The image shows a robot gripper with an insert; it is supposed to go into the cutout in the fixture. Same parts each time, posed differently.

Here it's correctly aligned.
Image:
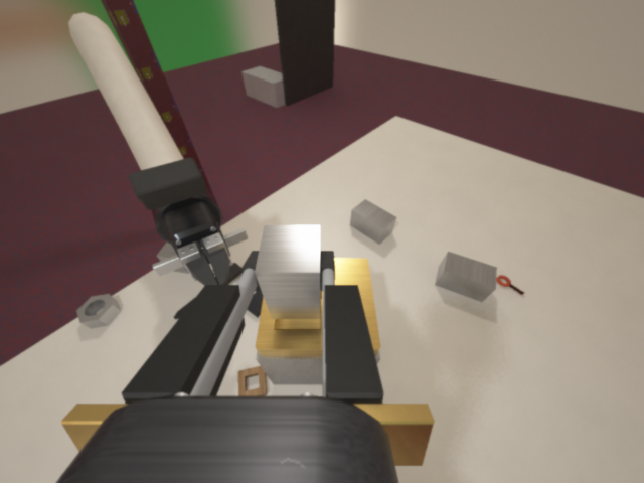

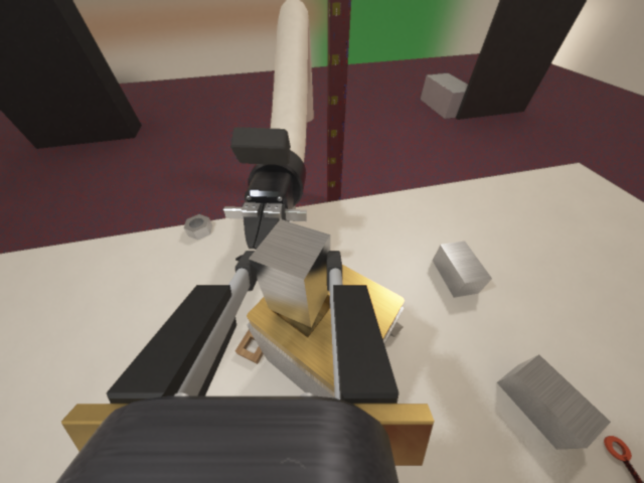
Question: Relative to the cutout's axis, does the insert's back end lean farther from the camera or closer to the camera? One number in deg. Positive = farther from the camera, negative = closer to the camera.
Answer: 1
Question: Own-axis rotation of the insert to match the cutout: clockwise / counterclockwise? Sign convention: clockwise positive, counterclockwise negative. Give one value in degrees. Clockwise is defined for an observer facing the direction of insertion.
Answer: 11
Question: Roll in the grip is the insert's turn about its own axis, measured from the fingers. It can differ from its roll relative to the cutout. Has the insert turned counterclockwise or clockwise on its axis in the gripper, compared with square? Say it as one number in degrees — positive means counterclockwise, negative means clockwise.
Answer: -24
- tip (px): (300, 297)

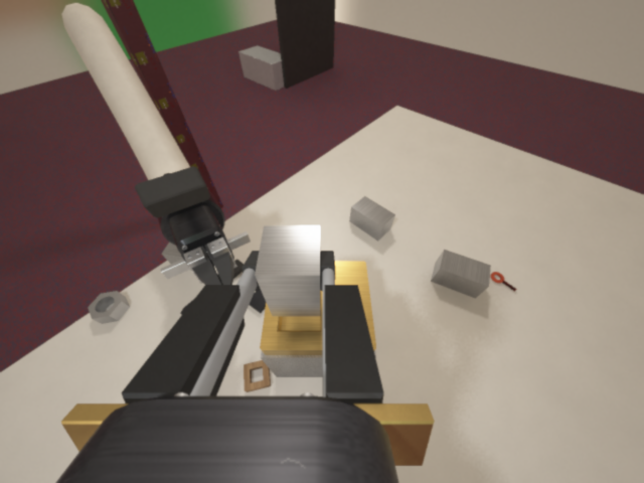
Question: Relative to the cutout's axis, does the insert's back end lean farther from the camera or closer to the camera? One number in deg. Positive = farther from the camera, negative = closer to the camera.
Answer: 0
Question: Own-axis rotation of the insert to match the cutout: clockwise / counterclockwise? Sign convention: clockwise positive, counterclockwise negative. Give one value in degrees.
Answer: 0
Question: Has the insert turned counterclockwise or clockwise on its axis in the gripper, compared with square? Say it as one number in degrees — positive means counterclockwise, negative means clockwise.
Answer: 0
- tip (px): (297, 294)

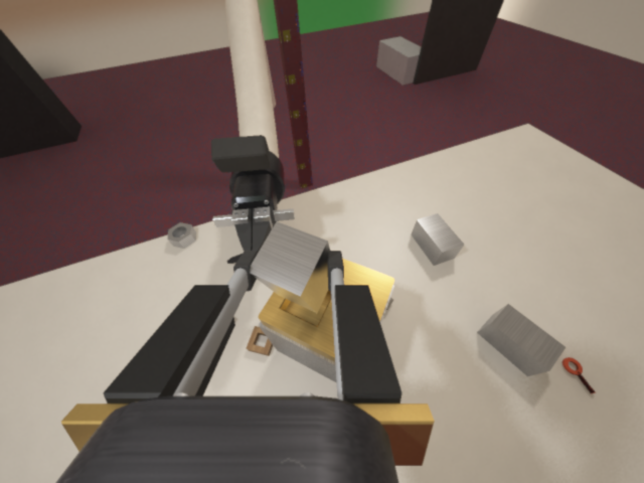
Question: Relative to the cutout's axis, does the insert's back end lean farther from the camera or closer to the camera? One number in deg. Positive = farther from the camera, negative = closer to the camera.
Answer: -10
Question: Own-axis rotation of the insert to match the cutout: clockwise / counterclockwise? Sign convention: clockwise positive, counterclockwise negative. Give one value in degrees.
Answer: 0
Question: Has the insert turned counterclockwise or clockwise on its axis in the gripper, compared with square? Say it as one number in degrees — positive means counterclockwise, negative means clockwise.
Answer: -25
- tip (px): (307, 283)

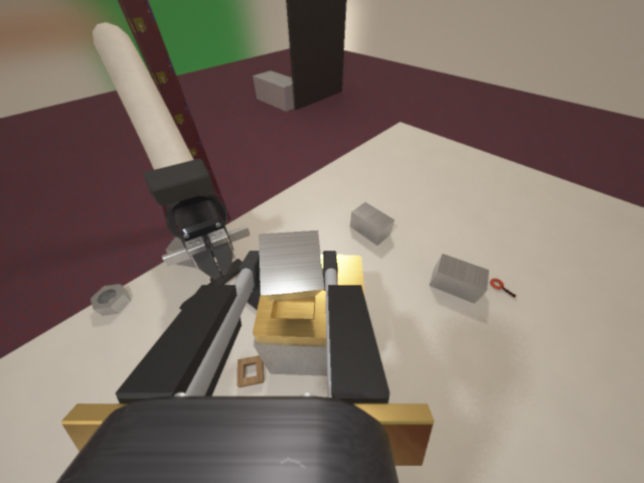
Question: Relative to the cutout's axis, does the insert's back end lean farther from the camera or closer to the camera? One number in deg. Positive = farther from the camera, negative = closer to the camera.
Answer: -26
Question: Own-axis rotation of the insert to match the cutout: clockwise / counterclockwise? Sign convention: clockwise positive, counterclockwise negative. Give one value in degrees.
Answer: 9
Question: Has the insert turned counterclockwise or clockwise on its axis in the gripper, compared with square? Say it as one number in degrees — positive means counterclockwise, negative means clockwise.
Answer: 6
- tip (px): (291, 276)

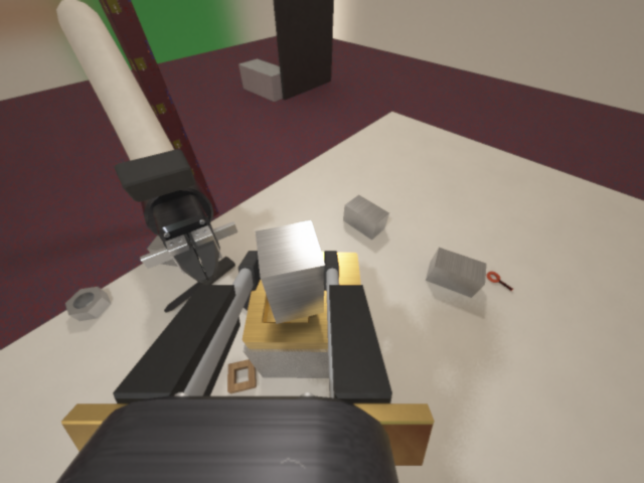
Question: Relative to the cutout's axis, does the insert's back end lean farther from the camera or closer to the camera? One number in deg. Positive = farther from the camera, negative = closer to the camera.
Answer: 1
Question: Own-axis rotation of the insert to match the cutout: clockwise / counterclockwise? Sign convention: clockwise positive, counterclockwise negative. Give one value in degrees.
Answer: 14
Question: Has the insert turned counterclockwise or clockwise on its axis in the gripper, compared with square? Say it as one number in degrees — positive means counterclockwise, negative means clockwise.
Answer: 14
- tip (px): (296, 296)

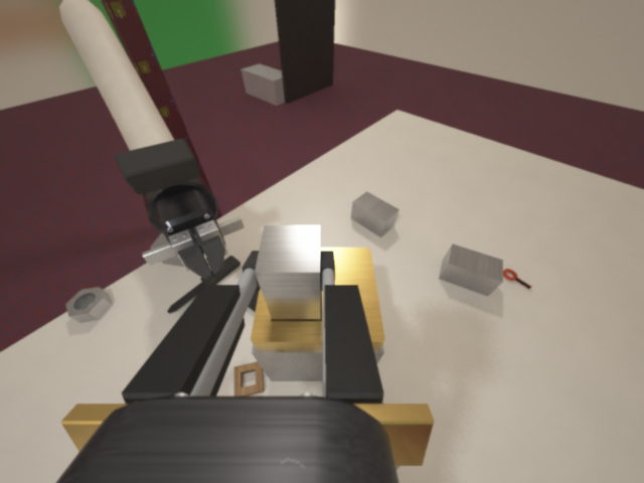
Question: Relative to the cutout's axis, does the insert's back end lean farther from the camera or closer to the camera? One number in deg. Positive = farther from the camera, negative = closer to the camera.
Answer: 0
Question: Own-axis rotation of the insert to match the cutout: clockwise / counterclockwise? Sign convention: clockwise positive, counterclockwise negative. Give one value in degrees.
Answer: 0
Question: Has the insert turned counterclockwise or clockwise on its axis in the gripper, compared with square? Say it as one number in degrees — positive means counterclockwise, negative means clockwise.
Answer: 0
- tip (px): (297, 296)

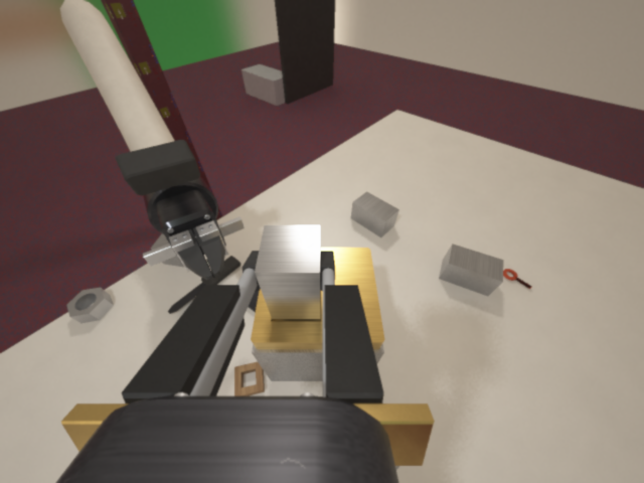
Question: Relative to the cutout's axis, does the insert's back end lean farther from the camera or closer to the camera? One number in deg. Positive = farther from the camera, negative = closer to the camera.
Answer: 0
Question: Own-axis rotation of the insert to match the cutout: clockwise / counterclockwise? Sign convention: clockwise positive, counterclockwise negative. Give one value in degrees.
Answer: 0
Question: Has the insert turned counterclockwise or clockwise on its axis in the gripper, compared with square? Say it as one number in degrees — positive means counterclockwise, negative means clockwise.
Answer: 0
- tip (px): (297, 296)
